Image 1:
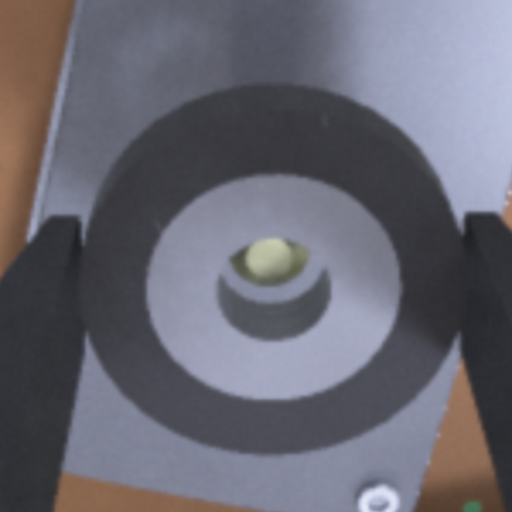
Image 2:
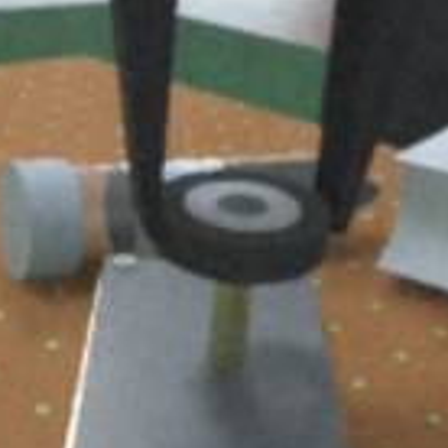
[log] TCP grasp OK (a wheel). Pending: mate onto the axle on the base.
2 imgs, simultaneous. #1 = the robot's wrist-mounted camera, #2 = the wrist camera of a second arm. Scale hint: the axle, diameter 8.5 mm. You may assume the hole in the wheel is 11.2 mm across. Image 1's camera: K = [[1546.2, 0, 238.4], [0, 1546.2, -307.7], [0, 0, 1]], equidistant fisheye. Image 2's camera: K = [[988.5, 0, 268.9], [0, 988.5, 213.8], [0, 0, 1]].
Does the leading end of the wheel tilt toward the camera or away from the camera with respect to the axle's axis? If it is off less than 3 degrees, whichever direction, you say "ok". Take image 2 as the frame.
ok
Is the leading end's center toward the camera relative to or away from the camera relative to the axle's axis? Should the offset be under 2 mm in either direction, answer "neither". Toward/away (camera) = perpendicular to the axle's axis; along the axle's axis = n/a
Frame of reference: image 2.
neither
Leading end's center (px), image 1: [271, 254]
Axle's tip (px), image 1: [269, 257]
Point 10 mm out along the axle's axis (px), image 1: [271, 298]
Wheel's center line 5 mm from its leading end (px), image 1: [272, 274]
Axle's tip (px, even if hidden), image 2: [238, 243]
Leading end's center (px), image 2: [238, 243]
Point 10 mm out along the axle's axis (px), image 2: [243, 201]
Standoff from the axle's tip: 0.3 mm
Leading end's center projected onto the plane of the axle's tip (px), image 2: [238, 244]
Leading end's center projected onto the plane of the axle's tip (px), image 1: [271, 253]
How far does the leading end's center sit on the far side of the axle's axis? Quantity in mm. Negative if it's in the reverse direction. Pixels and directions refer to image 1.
-0.5
